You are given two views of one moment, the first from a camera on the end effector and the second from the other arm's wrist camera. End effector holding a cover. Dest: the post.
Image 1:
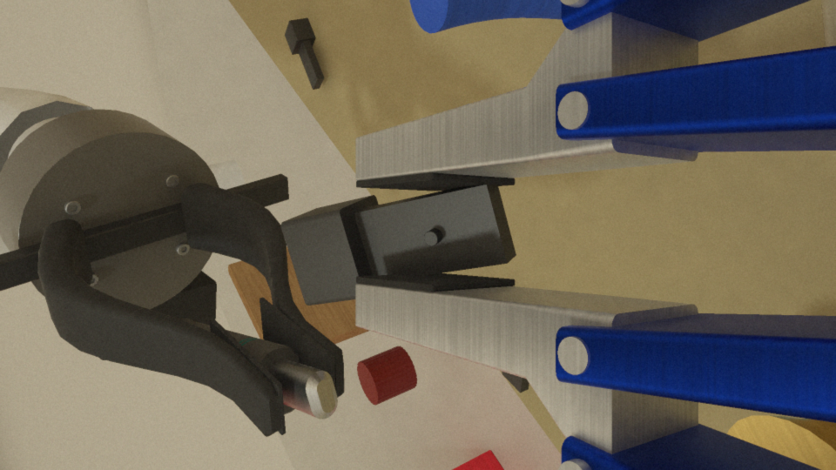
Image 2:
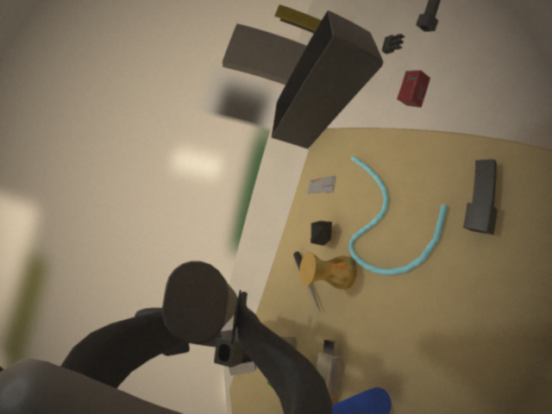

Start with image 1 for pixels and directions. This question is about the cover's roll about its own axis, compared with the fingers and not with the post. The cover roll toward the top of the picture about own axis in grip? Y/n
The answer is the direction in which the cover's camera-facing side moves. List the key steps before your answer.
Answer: Across its leading end, its midline runs from (299, 214) to (324, 295)
Square in the fingers, that would run from (306, 213) to (317, 298)
So it's rolled about 16° toward the bottom of the picture
Answer: no

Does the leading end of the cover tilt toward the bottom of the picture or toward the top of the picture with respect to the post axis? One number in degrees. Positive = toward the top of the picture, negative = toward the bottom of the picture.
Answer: -14

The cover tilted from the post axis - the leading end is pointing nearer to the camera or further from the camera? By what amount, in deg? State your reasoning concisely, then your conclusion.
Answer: Leading end at (312, 255)
30 mm back along its center line: (431, 233)
If it were straight, that would be at (396, 258)
The difference has a component of 36.3 px further from the camera
At about 4.25 px/mm, that's 36.3 / 4.25 = 8.5 mm
Its tail end leans asin(8.5 / 30) = 16° that way, so its leading end points nearer to the camera
Answer: nearer, 16°

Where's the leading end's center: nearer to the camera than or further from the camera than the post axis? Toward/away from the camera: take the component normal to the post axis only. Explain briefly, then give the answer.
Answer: Leading end at (312, 255), post at (326, 396)
Gap along the axis ≈ 9.3 mm
Pushed straight on, it lands at (291, 254)
Its miss has a component of 65.9 px nearer to the camera
Scale that way ≈ 3.75 px/mm
Offset = 65.9 / 3.75 = 17.6 mm
Answer: nearer
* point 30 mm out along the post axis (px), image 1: (405, 424)
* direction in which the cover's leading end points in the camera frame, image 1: [-0.84, 0.16, 0.51]
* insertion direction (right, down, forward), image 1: [-0.63, 0.01, 0.78]
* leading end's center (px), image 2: (224, 352)
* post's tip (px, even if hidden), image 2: (226, 303)
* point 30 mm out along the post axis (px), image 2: (229, 303)
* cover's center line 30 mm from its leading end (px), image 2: (241, 349)
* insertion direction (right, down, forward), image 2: [0.12, -0.40, -0.91]
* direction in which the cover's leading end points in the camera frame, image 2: [-0.24, -0.46, -0.85]
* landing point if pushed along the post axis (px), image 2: (222, 355)
